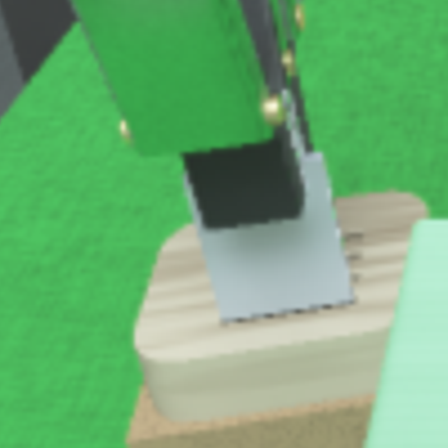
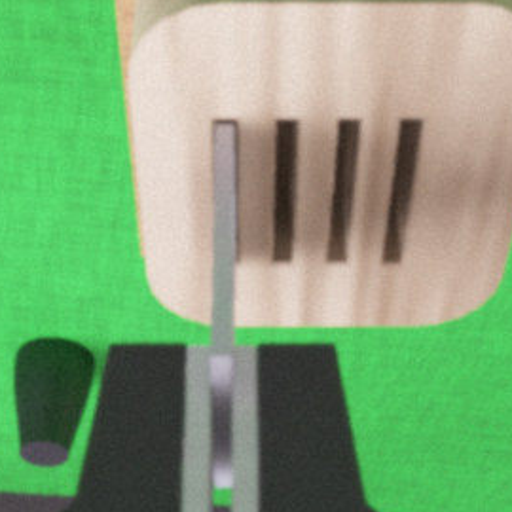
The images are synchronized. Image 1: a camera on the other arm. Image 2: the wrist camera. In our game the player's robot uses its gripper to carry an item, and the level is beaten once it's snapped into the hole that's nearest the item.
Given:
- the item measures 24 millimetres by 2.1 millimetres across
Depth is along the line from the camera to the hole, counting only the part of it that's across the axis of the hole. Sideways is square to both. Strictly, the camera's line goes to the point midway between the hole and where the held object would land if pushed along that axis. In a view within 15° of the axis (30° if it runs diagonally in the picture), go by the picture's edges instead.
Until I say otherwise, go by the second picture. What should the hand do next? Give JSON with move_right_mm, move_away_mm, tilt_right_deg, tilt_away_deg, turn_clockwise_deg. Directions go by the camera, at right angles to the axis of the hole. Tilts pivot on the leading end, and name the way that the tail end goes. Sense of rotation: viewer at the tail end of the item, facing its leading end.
{"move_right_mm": 0.0, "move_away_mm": 0.0, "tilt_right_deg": 0, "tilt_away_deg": 0, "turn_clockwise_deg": 0}

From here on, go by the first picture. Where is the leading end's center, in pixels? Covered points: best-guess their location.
(288, 308)

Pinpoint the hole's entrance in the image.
(288, 309)

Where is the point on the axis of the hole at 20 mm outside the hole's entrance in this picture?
(266, 220)

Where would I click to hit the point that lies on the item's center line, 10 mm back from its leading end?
(277, 265)

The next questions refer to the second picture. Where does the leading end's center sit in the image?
(226, 198)

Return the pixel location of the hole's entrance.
(226, 197)

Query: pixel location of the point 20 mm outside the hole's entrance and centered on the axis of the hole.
(224, 332)

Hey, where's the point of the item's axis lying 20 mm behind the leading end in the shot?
(224, 333)

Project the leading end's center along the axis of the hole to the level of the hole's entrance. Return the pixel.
(226, 197)

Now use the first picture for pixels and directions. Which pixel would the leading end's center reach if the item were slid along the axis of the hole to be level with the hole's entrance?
(288, 309)

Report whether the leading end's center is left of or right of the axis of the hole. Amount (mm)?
0.0 mm
